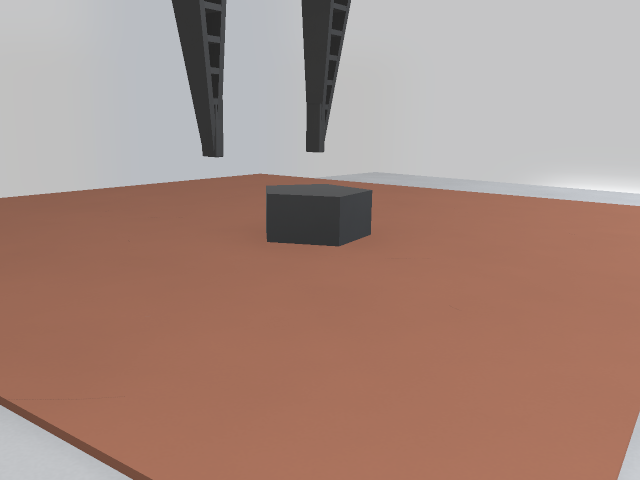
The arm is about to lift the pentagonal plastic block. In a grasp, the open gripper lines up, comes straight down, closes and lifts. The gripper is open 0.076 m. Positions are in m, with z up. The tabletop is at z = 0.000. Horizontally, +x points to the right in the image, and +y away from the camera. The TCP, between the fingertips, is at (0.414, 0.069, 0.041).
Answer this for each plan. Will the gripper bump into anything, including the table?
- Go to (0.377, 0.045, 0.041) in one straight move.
No.
